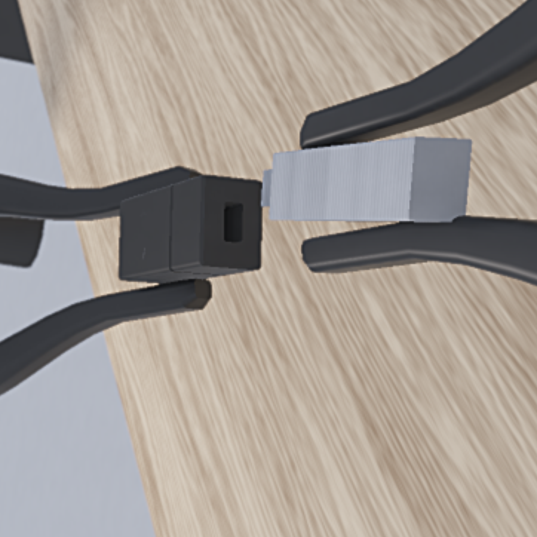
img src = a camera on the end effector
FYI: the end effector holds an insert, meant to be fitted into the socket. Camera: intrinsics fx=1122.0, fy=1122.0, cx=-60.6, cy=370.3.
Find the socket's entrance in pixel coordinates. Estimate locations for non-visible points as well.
[233, 222]
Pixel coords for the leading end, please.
[269, 188]
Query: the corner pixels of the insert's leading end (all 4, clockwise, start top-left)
[263, 169], [279, 170], [276, 207], [260, 206]
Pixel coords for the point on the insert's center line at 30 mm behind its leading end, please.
[401, 181]
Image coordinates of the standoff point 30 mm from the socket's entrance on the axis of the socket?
[386, 185]
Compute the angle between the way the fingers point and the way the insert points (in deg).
14°
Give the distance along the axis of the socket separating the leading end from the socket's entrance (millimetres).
5.4 mm
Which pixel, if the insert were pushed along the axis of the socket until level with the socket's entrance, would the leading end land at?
[246, 195]
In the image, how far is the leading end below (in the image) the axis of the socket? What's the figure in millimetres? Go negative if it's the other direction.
-3.2
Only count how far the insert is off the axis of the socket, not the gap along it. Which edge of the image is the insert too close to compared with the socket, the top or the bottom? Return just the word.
top
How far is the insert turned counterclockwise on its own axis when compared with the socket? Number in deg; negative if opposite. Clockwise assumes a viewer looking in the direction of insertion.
3
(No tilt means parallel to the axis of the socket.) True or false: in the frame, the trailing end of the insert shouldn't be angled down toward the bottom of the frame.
True
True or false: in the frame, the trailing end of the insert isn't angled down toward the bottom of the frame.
False
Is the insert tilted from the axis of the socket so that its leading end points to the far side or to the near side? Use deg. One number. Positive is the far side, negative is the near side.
10
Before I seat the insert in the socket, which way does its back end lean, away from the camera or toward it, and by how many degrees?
Toward the camera, by 10 degrees.
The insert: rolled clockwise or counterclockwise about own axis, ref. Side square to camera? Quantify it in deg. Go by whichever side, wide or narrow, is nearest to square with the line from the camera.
Clockwise, 5°
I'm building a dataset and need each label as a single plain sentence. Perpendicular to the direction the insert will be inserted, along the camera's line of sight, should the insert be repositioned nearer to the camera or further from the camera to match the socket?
It should be repositioned nearer to the camera.
